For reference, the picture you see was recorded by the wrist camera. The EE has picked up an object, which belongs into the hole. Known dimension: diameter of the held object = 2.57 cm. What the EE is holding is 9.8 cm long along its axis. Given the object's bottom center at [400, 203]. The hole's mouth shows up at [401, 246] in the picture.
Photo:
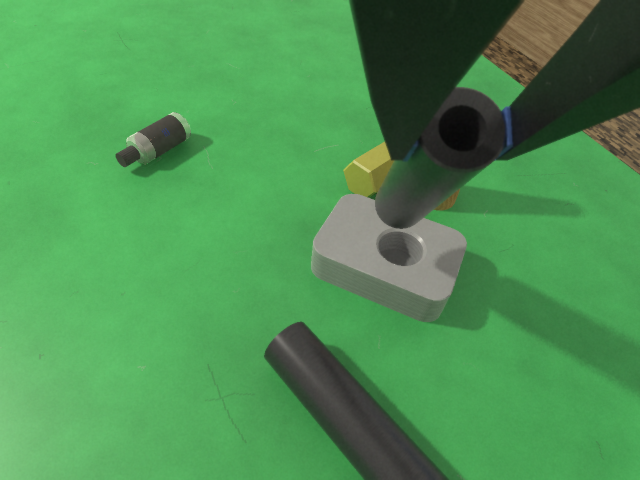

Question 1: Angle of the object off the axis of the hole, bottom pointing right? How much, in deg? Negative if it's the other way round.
-7
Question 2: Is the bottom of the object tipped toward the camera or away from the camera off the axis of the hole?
away
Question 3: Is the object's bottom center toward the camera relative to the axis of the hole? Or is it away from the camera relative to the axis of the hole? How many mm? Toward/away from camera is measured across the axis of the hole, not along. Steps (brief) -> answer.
Bottom at [400, 203], hole at [401, 246]
Gap along the axis ≈ 35.2 mm
Pushed straight in, it lands at [387, 248]
Its miss has a component of 6.5 px toward the camera
Scale that way ≈ 1.29 px/mm
Offset = 6.5 / 1.29 = 5.0 mm
=> toward, 5.0 mm
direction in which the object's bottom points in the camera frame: [0.00, 0.14, 0.99]
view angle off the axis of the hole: 43°
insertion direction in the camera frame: [-0.07, 0.66, 0.74]
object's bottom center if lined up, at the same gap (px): [416, 201]
